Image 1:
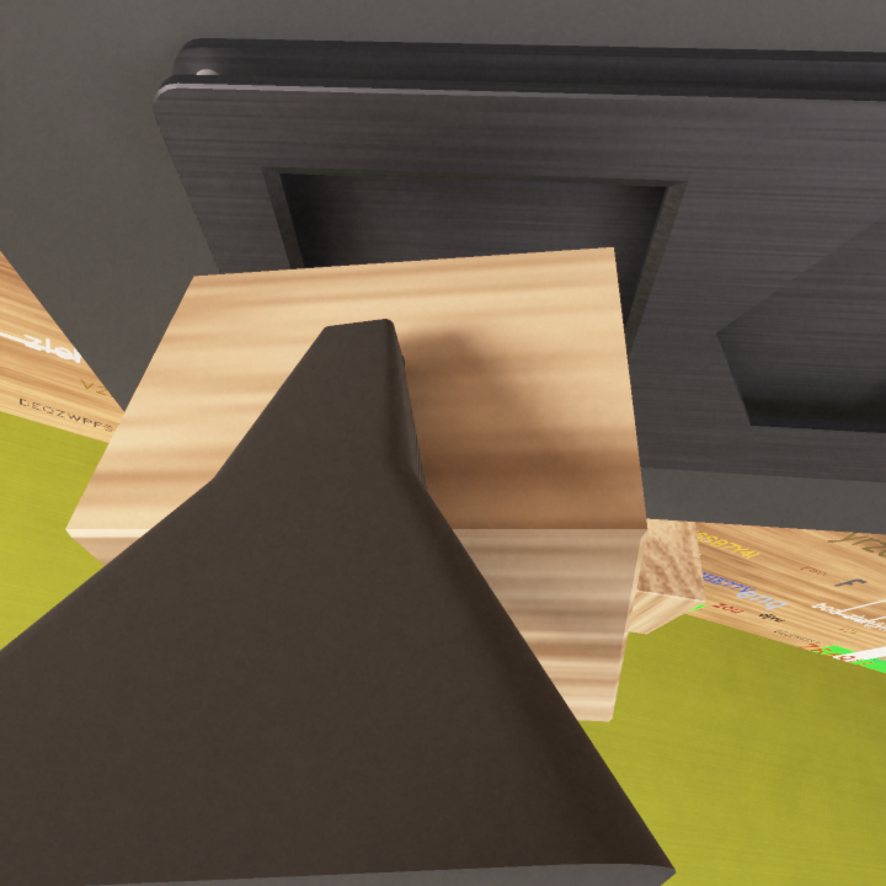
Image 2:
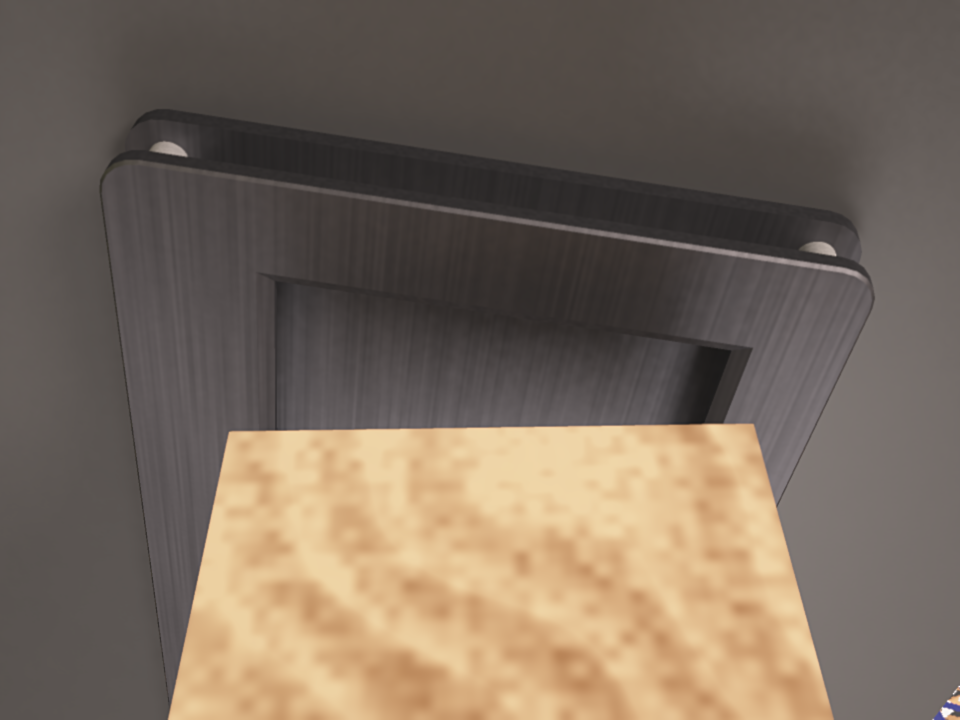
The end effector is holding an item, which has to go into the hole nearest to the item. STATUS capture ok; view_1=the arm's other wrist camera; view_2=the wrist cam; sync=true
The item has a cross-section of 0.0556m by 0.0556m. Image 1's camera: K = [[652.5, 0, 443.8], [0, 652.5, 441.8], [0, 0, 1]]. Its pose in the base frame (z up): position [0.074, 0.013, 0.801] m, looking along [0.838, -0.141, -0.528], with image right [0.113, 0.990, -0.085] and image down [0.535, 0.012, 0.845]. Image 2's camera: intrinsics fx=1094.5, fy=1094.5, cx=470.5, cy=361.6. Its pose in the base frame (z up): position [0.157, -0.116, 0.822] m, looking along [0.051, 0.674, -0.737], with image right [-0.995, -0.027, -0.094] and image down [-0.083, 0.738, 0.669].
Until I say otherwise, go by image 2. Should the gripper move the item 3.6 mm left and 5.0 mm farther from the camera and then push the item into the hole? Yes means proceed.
No. Swing the item's rear end 6° left, pivoting on its leading end. Turn it 8° clockwise, as seen from its rear end. Then make that move, and slide it straight in.
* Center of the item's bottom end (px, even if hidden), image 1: (427, 402)
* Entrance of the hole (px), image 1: (468, 320)
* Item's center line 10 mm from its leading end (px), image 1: (421, 451)
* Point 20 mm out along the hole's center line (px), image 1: (460, 410)
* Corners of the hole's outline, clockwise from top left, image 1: (277, 178), (670, 192), (598, 418), (338, 403)
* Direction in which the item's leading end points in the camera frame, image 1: [0.09, -0.79, 0.61]
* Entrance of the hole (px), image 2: (474, 475)
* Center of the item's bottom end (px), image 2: (491, 579)
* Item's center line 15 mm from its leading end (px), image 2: (494, 688)
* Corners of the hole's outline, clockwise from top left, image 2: (272, 287), (732, 357), (631, 621), (274, 567)
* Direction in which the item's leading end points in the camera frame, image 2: [-0.01, -0.68, 0.73]
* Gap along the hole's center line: 21.2 mm
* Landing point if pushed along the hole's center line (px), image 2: (503, 454)
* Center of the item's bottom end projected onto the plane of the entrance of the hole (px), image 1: (439, 306)
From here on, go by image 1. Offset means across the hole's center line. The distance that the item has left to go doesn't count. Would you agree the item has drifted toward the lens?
Yes
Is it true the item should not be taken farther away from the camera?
No
